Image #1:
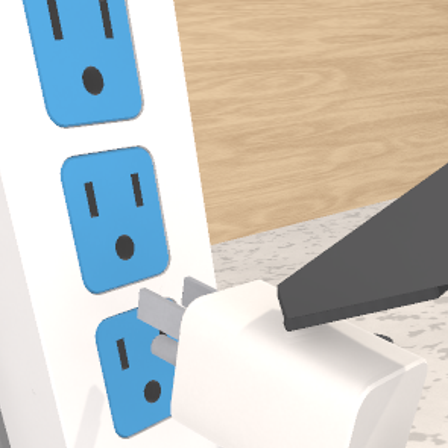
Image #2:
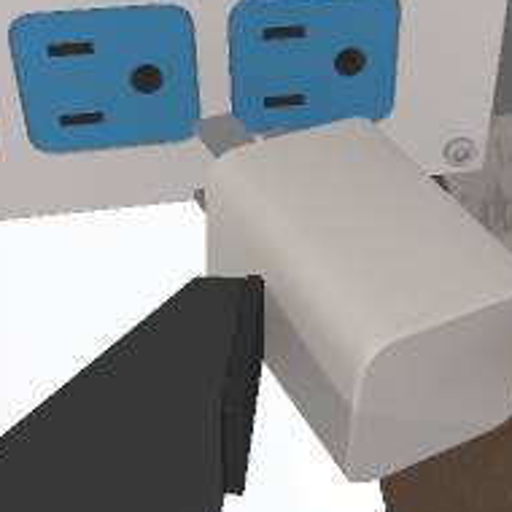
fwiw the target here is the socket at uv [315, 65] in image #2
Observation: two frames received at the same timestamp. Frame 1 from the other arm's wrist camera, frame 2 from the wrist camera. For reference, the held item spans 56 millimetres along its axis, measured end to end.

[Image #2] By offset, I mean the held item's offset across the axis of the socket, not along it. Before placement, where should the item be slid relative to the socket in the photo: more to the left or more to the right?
It should be slid more to the right.
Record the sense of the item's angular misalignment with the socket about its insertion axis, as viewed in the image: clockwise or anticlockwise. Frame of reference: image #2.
clockwise
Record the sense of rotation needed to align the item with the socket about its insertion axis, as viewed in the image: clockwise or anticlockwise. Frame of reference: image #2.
anticlockwise
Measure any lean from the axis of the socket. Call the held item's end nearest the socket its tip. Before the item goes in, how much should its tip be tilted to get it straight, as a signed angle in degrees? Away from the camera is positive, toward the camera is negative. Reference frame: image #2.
+5°
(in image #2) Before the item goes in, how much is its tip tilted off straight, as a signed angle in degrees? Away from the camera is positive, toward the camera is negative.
-5°
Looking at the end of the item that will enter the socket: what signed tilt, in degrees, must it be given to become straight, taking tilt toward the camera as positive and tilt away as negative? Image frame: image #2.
-5°
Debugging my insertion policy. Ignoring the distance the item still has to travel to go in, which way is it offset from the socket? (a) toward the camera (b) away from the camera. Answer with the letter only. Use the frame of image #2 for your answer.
b
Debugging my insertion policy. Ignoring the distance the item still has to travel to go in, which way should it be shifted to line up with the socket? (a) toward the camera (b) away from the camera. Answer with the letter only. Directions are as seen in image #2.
a
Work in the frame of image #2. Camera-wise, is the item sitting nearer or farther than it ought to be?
farther
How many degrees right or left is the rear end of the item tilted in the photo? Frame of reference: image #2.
18° right.
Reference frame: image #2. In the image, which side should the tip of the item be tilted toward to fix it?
Right
